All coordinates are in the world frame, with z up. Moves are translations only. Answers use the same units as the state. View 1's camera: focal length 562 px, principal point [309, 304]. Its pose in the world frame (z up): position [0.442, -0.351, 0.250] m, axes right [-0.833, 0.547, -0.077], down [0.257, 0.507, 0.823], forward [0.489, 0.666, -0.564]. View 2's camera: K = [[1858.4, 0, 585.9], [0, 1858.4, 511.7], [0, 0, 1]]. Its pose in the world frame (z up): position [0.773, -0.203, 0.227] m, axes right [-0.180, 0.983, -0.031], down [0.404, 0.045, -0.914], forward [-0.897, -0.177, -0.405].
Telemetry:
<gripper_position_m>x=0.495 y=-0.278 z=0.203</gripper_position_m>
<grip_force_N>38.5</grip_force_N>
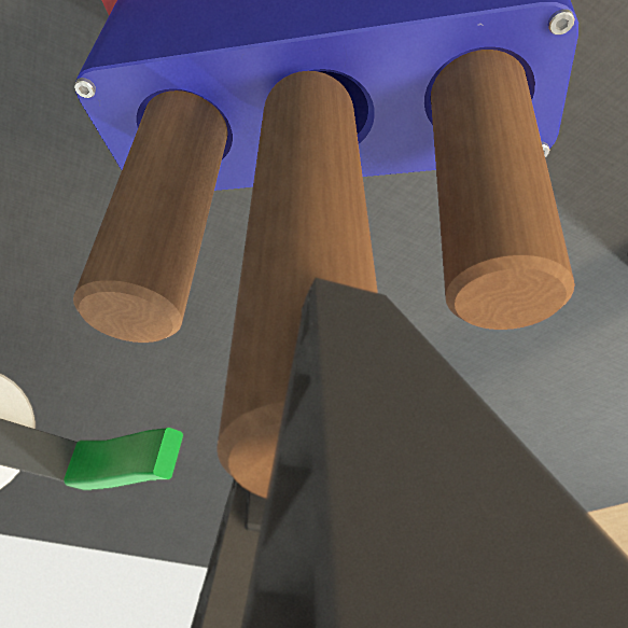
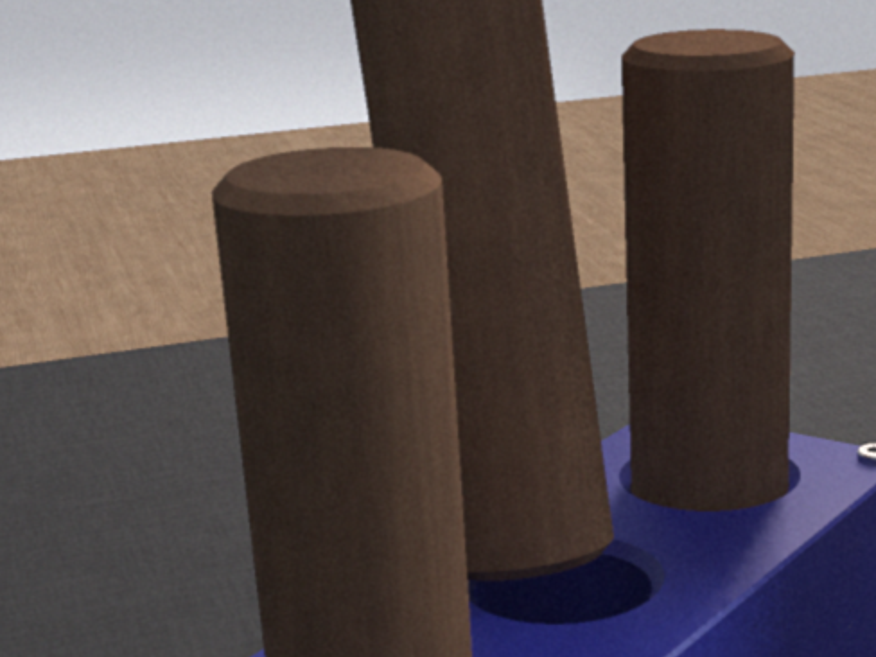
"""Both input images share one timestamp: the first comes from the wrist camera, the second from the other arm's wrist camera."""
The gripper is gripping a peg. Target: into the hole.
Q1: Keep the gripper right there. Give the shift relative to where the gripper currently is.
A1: x=0.000 y=0.000 z=0.000
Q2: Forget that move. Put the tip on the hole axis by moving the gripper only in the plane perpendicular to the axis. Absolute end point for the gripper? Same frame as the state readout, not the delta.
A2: x=0.493 y=-0.273 z=0.203
